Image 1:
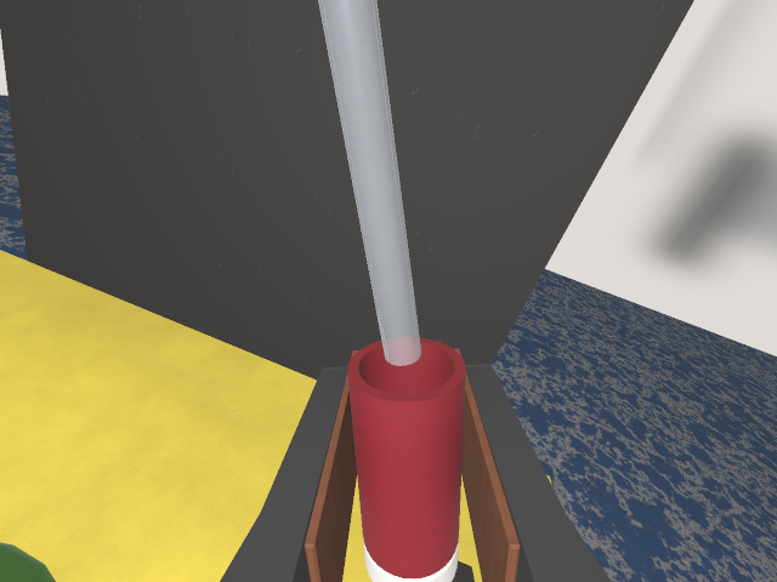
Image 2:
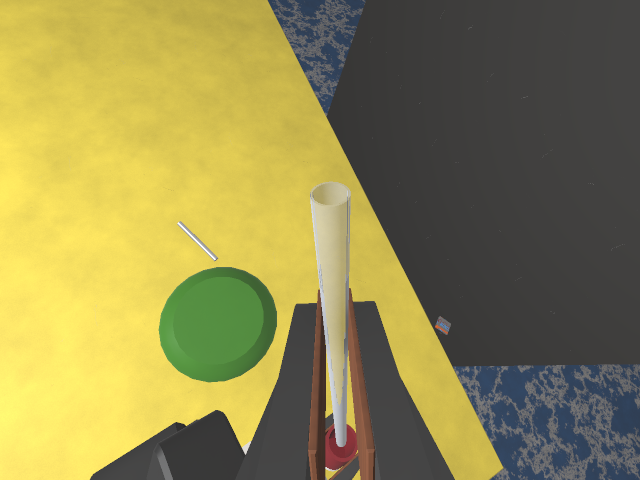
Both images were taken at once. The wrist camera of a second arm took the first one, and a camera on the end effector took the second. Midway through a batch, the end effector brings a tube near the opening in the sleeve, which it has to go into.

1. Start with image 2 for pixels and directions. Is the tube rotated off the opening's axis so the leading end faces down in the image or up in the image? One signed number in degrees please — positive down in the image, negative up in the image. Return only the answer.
0

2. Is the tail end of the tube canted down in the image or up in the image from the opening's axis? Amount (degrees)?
0°

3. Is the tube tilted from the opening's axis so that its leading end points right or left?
right

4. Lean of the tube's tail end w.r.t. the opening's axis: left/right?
left
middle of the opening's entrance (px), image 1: [406, 364]
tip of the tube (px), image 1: [403, 353]
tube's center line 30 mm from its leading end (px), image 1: [362, 96]
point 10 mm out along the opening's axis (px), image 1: [404, 295]
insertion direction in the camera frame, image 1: [0.04, 0.94, 0.35]
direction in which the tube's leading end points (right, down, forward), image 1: [0.14, 0.88, 0.46]
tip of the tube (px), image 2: [341, 441]
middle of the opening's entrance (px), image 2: [342, 441]
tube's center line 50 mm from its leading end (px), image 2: [339, 412]
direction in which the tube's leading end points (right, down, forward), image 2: [0.06, 0.69, 0.72]
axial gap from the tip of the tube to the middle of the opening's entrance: 2.1 mm
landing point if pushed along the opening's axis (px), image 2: [340, 441]
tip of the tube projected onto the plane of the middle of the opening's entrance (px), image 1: [403, 367]
